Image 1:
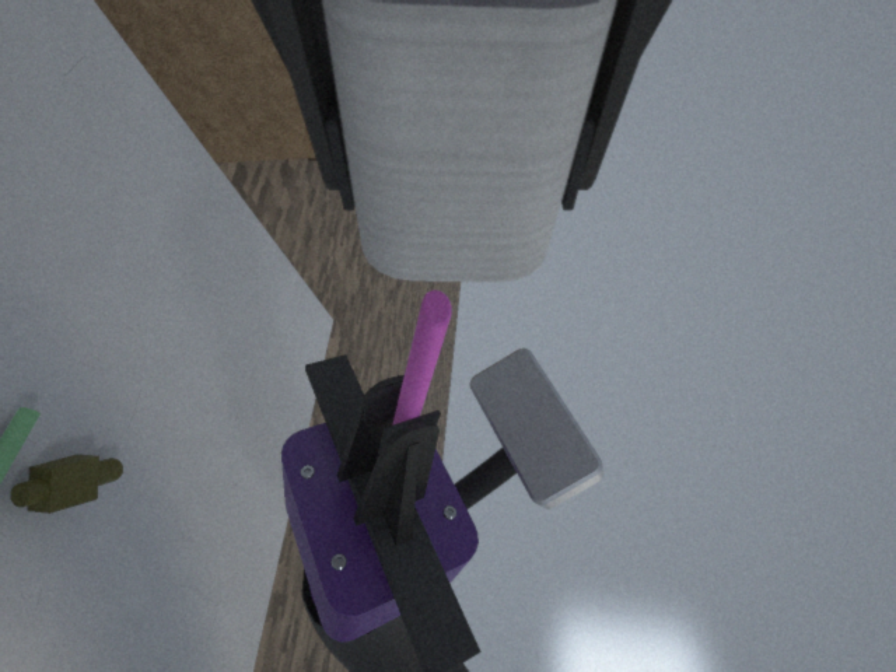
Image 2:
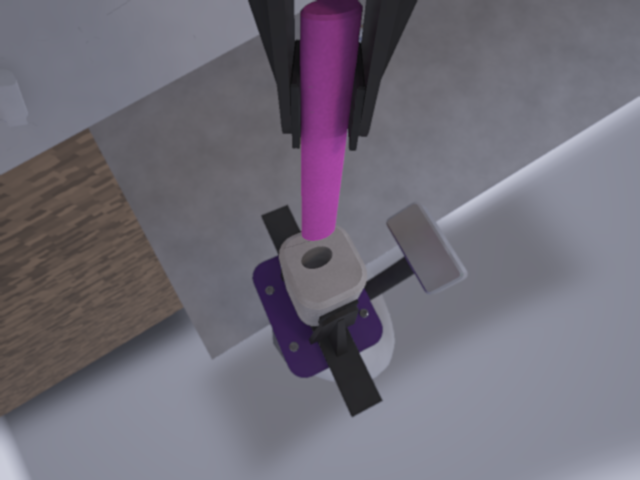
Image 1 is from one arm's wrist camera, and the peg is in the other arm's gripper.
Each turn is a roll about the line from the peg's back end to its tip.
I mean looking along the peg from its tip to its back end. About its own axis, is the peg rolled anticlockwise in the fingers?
no
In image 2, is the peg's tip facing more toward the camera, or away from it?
away
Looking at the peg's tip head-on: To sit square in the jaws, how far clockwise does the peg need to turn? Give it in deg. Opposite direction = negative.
-27
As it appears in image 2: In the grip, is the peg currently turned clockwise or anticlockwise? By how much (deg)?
27° anticlockwise
